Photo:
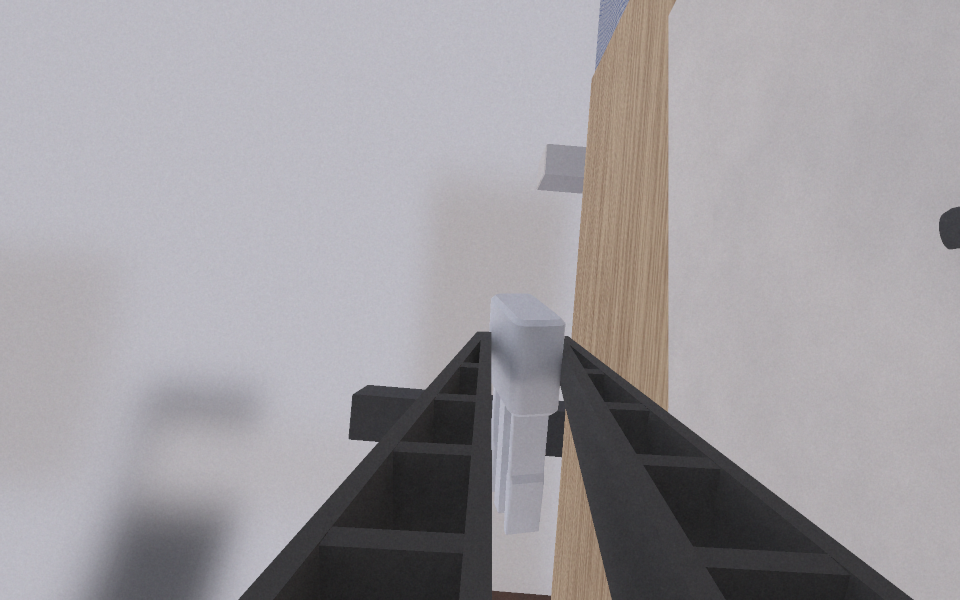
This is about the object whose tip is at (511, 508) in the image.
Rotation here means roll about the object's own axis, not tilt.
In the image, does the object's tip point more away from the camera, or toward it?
away
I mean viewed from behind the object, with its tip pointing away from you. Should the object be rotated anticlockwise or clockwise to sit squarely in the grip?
clockwise
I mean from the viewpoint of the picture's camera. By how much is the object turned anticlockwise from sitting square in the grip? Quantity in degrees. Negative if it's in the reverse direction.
+14
